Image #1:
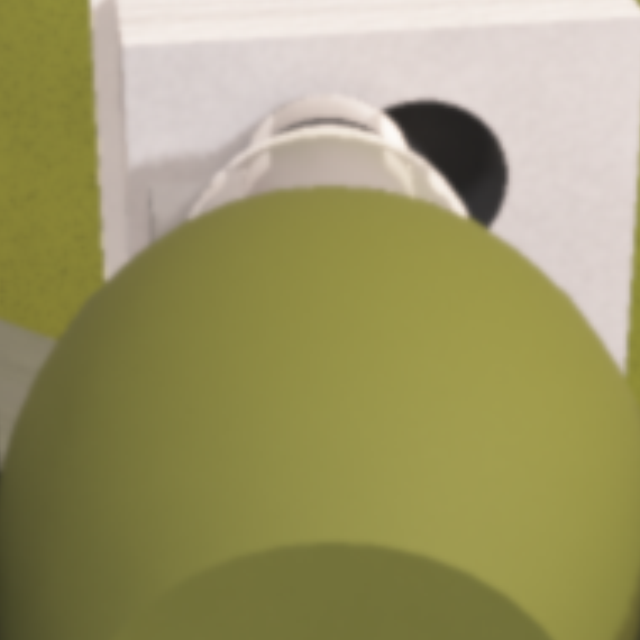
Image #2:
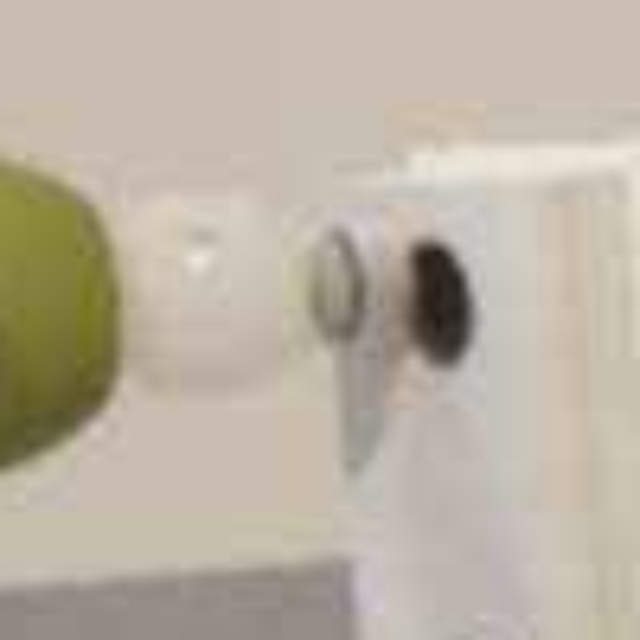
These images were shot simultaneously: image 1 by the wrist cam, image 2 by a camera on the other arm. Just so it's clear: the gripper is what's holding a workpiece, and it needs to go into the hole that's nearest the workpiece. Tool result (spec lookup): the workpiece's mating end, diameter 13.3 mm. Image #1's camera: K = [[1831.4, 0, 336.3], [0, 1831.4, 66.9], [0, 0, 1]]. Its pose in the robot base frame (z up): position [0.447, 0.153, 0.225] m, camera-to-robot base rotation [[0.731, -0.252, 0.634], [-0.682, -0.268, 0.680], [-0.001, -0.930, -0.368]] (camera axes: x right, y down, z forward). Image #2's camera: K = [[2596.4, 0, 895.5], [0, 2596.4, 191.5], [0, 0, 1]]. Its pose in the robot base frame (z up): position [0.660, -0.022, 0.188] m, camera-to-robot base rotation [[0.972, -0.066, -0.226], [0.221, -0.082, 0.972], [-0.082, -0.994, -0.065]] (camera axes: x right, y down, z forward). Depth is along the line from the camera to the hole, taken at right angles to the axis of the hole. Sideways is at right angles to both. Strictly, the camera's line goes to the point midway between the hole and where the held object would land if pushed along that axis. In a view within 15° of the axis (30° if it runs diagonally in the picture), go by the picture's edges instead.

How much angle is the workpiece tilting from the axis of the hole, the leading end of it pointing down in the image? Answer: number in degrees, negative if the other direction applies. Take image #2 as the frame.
4

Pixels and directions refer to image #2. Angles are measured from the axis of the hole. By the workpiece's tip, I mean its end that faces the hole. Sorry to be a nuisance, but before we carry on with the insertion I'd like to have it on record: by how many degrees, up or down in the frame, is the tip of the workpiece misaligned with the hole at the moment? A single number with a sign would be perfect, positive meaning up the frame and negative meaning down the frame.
-4°

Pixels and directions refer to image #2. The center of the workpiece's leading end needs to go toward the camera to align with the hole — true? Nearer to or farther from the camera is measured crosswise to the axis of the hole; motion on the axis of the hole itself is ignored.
Yes

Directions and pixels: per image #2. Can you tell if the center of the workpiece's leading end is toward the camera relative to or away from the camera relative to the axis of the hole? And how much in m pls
Away, 0.0074 m

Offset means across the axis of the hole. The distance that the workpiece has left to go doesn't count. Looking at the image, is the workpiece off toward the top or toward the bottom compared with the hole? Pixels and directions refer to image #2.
It's off toward the top of the image.

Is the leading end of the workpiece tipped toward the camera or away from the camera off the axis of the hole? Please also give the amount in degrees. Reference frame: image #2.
Toward, 8°
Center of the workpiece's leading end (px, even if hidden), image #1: (327, 169)
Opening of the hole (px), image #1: (418, 185)
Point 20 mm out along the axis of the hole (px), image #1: (473, 303)
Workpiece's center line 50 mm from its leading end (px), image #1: (330, 514)
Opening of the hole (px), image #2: (437, 303)
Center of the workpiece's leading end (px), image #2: (389, 282)
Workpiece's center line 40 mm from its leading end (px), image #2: (32, 309)
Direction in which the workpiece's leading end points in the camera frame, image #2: [0.82, -0.05, 0.57]
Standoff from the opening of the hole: 0.0011 m
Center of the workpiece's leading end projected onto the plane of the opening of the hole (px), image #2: (398, 280)
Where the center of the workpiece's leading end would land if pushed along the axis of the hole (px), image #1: (325, 164)

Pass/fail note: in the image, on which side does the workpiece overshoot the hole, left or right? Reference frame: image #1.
Left

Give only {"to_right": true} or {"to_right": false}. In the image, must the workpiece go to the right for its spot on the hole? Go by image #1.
{"to_right": true}

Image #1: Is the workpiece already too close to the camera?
Yes
